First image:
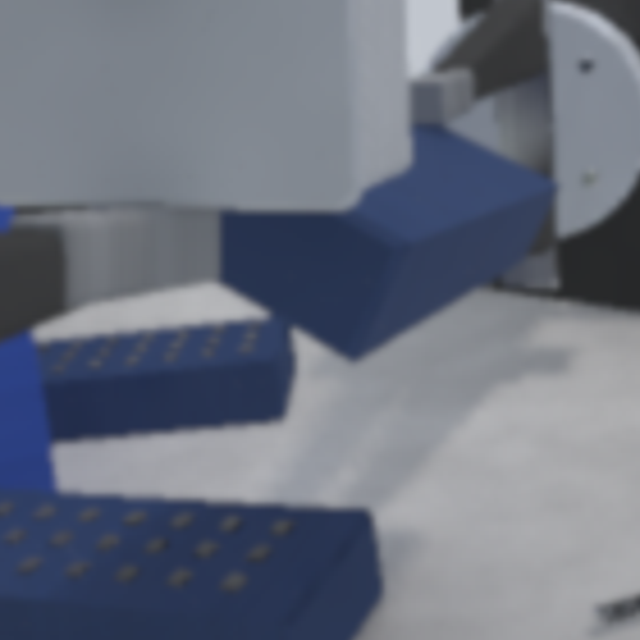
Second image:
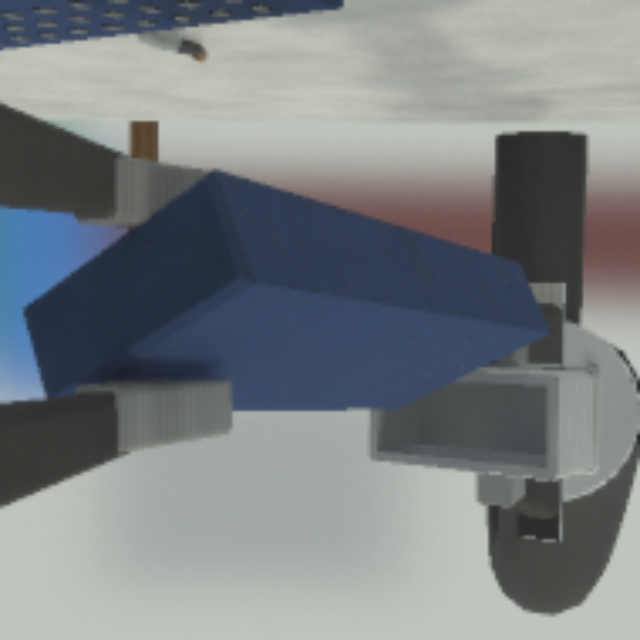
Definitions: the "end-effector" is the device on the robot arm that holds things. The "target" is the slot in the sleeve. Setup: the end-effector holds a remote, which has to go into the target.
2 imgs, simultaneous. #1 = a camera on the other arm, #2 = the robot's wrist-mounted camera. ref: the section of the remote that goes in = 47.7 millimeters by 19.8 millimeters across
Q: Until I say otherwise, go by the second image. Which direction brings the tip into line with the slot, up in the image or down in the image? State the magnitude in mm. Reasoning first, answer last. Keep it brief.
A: Tip at (457, 339), slot at (457, 420)
Gap along the axis ≈ 1.2 mm
Pushed straight in, it lands at (459, 339)
Its miss has a component of 81.1 px up in the image
Scale that way ≈ 3.81 px/mm
Offset = 81.1 / 3.81 = 21.3 mm
=> 21.3 mm down
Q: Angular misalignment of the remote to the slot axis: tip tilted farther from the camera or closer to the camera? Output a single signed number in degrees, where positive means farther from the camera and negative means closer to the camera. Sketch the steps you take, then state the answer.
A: If it were straight, the remote would be seen about 26° from end-on
It's seen about 25° from end-on
Its tail end leans 26 - 25 = 1° closer to the camera, so its tip points farther from the camera
=> 1
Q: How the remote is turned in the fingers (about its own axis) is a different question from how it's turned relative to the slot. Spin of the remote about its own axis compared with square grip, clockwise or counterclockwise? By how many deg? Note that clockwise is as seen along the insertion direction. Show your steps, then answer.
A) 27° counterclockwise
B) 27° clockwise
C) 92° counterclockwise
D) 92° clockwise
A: Across its tip, its midline runs from (445, 310) to (470, 368)
Square in the fingers, that would run from (458, 307) to (456, 371)
So it's rolled about 27° counterclockwise
=> A
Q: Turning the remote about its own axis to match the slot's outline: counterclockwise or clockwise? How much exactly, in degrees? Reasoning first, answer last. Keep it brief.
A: Across its tip, its midline runs from (445, 310) to (470, 368)
Matched to the slot, that would run from (458, 307) to (456, 371)
So it's rolled about 27° counterclockwise
=> 27° clockwise
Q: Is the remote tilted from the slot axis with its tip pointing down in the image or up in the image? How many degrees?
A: 3° down
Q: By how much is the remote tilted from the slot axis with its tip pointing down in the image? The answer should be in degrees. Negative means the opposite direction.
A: 3
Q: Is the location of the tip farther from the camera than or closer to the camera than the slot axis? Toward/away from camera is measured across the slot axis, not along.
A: Closer
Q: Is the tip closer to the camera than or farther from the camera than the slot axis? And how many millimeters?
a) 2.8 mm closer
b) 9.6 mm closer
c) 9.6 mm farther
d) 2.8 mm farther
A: a
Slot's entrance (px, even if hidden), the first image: (228, 81)
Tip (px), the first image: (239, 226)
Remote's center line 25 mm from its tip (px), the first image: (300, 211)
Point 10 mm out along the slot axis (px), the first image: (254, 77)
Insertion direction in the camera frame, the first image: [-0.37, 0.06, -0.93]
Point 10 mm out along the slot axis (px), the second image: (440, 423)
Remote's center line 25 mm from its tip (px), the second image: (412, 333)
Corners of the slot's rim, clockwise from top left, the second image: (378, 377), (547, 385), (546, 468), (377, 451)
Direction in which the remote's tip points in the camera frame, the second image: [0.59, 0.08, 0.80]
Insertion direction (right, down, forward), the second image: [0.60, 0.03, 0.80]
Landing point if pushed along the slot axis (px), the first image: (236, 227)
